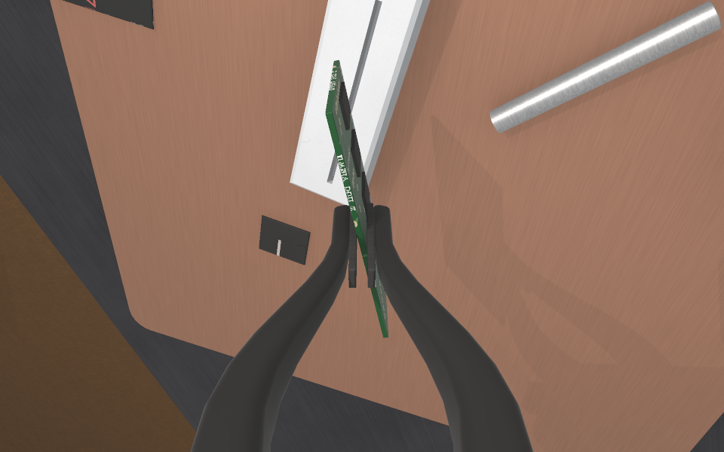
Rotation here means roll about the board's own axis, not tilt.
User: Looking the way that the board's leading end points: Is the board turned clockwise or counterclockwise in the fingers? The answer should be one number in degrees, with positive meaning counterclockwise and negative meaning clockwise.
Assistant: +12

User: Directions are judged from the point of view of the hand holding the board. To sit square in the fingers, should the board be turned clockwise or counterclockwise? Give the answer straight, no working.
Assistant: clockwise
